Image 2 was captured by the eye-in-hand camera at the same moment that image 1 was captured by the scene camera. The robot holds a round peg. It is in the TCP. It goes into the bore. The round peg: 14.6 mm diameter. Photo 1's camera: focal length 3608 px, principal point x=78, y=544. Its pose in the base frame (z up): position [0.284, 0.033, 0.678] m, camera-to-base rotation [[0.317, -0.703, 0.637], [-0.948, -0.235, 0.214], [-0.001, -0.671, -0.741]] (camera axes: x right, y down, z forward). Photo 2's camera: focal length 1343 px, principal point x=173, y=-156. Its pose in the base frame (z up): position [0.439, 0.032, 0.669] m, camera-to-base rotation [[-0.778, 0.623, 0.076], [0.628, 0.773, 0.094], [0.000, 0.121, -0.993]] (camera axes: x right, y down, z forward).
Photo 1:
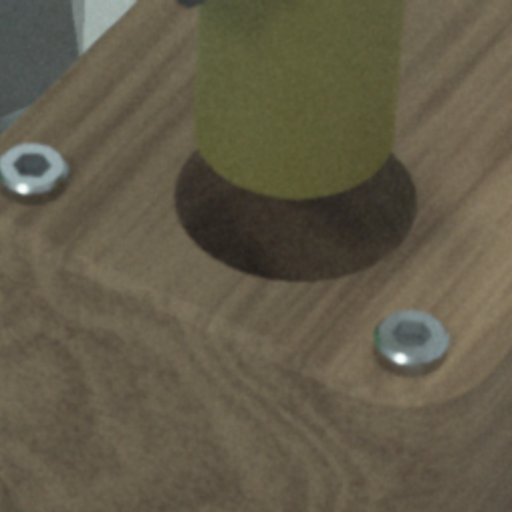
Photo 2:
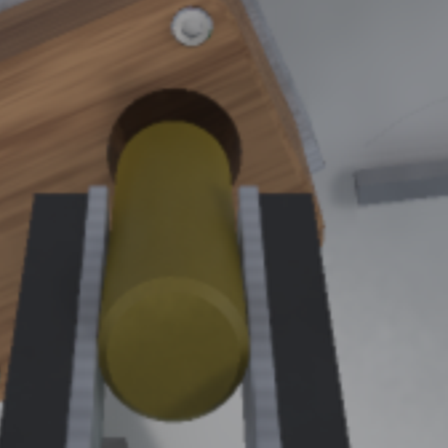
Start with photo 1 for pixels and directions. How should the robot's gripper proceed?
It's lined up and straight, so push it straight in.
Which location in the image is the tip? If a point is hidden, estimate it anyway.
x=293, y=141
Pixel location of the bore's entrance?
x=295, y=198
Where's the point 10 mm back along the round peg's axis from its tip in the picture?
x=299, y=35
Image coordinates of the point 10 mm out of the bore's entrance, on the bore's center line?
x=301, y=95
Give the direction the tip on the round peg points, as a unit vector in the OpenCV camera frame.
[0.00, 0.67, 0.74]
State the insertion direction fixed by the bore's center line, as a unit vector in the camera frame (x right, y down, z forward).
[0.00, 0.67, 0.74]
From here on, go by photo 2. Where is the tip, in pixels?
x=173, y=173
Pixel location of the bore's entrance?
x=174, y=154
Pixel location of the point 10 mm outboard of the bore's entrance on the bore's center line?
x=174, y=181
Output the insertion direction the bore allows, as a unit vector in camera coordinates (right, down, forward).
[0.00, -0.12, 0.99]
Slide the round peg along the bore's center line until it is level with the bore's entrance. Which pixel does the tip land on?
x=173, y=160
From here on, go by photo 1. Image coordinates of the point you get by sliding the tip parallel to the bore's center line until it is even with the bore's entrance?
x=290, y=190
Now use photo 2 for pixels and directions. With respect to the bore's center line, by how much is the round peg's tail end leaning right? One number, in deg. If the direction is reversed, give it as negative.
0
